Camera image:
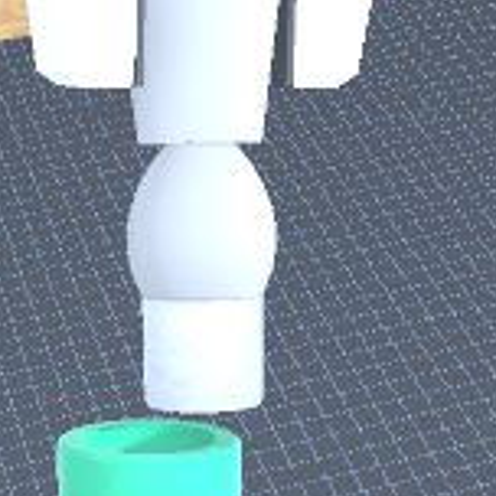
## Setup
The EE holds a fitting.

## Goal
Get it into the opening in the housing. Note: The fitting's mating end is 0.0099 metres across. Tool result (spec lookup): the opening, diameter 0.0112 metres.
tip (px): (203, 403)
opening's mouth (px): (149, 437)
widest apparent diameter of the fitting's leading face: 112 px
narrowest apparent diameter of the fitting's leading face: 17 px
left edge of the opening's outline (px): (81, 437)
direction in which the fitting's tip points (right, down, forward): [0.02, 0.98, 0.20]
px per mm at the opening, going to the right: 12.2
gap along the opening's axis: 2 mm
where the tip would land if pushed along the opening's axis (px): (203, 430)
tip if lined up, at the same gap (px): (149, 409)
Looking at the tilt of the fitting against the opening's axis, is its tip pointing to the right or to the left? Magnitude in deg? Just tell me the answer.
1° right
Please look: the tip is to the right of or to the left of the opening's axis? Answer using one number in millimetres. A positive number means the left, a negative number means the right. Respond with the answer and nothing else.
-4
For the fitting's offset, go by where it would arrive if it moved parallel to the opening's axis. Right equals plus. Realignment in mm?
-4 mm
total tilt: 3°
